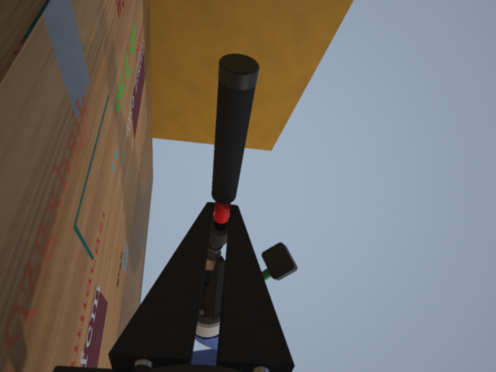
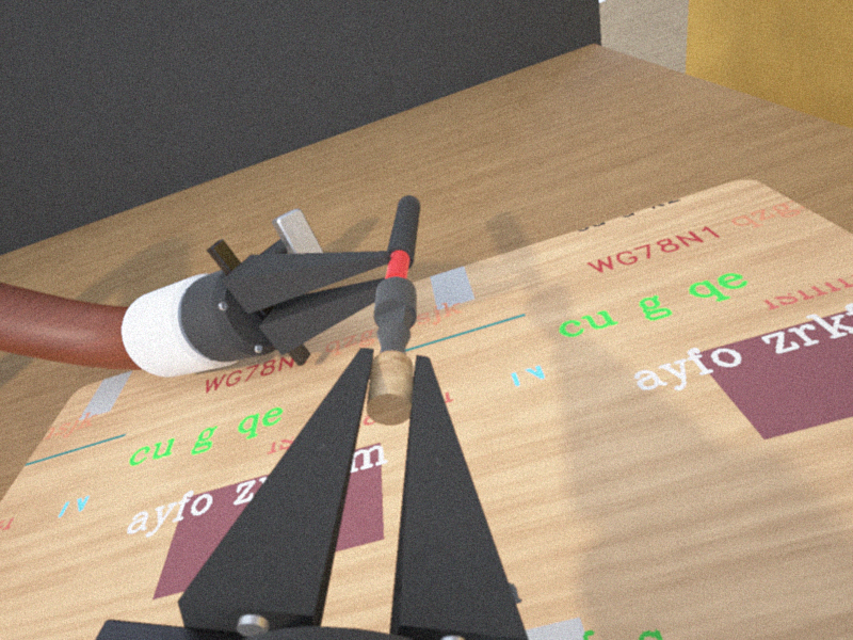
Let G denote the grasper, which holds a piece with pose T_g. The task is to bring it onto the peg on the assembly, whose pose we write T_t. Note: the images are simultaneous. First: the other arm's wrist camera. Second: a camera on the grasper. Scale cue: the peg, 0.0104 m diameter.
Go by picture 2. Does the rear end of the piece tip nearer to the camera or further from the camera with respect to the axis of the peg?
further
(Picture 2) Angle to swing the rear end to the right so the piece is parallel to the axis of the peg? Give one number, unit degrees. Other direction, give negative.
-3.5
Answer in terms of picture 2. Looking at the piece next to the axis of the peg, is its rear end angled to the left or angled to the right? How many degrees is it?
3.5 deg right
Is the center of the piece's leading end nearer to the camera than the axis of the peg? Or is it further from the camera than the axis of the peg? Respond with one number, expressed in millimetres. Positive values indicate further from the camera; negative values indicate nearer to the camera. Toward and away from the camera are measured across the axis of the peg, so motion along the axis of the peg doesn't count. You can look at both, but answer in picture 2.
-1.4
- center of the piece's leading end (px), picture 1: (220, 224)
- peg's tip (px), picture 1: (221, 217)
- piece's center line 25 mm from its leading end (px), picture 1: (216, 239)
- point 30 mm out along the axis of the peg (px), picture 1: (218, 237)
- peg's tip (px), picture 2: (395, 282)
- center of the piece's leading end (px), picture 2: (396, 293)
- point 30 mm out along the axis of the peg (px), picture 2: (389, 314)
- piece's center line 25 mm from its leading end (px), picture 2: (394, 325)
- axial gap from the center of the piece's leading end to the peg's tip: 12.7 mm
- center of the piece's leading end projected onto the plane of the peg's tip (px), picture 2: (398, 280)
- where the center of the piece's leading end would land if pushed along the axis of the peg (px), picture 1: (221, 215)
